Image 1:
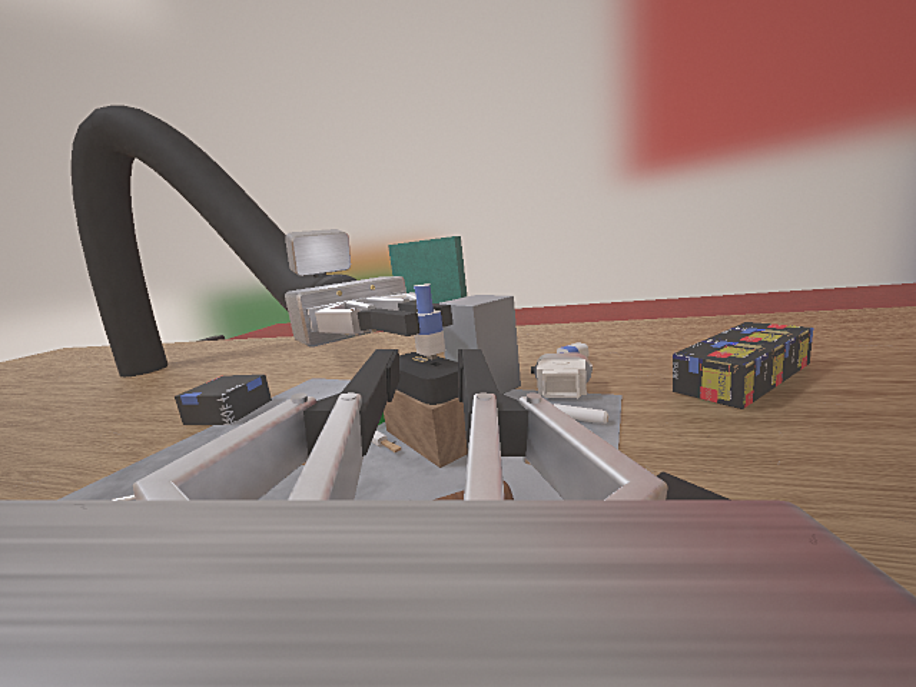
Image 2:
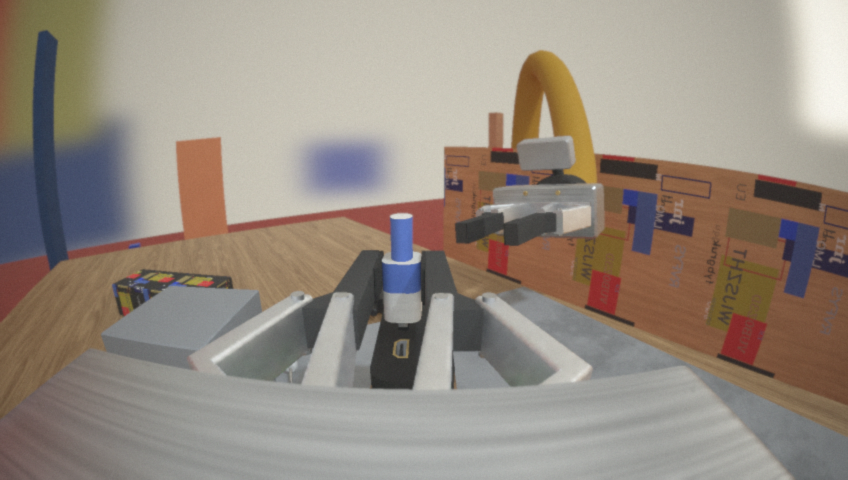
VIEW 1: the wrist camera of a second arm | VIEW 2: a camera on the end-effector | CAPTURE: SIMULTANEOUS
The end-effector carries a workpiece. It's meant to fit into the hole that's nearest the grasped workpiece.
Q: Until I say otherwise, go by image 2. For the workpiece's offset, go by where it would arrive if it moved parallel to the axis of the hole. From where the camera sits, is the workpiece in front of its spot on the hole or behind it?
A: in front
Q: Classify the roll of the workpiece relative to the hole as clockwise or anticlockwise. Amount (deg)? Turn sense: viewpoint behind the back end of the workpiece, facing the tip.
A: Hard to tell from this view: somewhere between 6.0 degrees clockwise and 23.0 degrees anticlockwise. A closer look or another angle would help.
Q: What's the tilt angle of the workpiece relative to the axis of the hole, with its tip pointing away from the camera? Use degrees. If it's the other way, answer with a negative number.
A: 0.0
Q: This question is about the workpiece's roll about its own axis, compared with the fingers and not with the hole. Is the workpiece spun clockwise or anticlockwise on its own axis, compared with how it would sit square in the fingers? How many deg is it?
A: Can't tell exactly from this view: somewhere between 13.0 degrees clockwise and 16.0 degrees anticlockwise. I'd look again from closer, or from another side.
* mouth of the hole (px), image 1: [436, 364]
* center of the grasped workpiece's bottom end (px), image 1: [431, 358]
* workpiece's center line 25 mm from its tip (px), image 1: [427, 325]
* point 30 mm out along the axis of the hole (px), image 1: [430, 324]
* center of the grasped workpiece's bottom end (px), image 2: [403, 323]
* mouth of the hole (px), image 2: [403, 326]
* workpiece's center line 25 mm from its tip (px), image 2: [402, 276]
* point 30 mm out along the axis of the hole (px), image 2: [402, 271]
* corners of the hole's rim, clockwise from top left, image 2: [398, 322], [409, 322], [408, 330], [397, 330]
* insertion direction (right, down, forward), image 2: [0.00, 0.97, 0.25]
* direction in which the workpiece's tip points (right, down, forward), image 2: [0.00, 0.97, 0.25]
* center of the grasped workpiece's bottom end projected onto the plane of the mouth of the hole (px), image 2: [403, 330]
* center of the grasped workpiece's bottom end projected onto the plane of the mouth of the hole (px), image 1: [432, 363]
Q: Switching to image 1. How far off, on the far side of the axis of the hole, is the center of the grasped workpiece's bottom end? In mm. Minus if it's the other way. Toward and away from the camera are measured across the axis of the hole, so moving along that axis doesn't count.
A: 3.3
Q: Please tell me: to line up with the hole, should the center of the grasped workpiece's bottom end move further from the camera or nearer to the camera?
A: nearer
